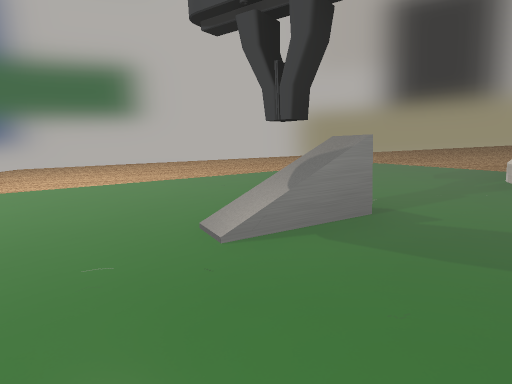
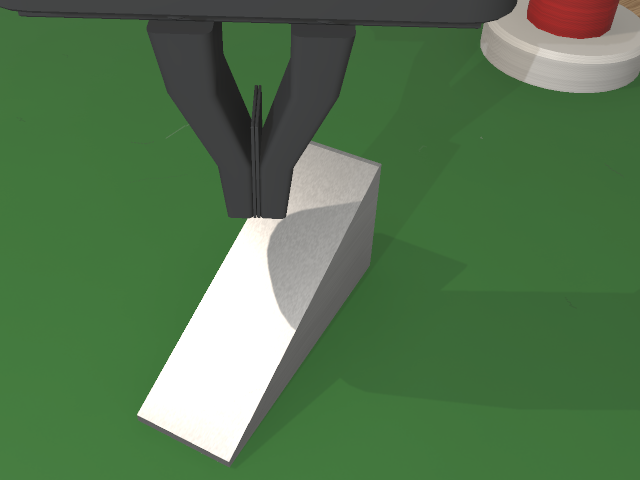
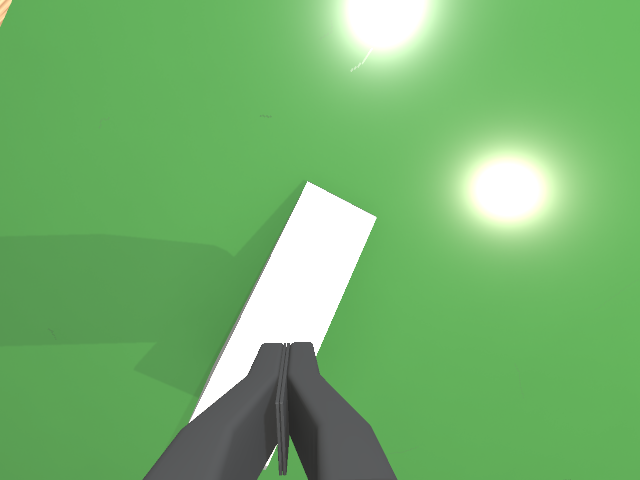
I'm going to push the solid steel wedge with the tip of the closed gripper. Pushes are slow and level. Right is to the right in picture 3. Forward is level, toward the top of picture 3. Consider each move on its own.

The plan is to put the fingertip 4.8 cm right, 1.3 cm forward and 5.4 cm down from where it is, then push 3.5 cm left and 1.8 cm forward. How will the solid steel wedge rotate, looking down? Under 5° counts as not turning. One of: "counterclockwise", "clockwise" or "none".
counterclockwise

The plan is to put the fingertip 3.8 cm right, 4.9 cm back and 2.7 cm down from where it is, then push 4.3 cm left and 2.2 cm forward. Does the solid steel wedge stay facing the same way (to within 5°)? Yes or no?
No

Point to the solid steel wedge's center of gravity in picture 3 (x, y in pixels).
(273, 336)

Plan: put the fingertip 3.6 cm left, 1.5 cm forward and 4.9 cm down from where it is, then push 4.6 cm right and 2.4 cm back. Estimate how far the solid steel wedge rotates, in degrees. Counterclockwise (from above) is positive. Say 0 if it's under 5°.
-51

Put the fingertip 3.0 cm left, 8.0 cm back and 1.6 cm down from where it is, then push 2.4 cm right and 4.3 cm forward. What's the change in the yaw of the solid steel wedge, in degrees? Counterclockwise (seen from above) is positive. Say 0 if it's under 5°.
15

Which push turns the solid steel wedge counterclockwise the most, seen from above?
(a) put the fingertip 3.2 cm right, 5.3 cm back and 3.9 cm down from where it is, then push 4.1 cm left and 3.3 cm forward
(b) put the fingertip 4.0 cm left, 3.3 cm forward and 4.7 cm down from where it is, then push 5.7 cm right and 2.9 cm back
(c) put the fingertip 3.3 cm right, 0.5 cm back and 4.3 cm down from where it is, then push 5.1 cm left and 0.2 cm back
(c)

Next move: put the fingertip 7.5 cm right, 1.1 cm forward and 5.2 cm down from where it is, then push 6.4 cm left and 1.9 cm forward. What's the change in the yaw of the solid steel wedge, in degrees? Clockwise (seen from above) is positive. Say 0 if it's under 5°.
-24
